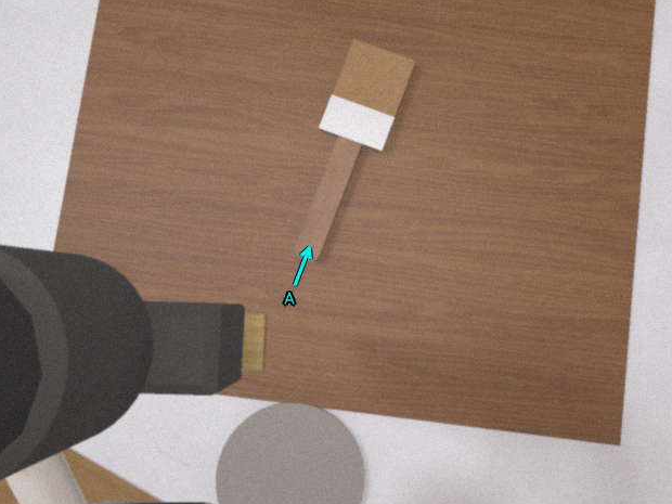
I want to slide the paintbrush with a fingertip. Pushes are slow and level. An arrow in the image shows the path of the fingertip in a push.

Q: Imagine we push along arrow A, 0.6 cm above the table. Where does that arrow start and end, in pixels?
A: From (295, 284) to (309, 248)

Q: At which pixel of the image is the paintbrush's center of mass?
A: (353, 134)

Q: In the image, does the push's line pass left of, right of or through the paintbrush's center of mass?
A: Through it

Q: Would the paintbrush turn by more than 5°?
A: No
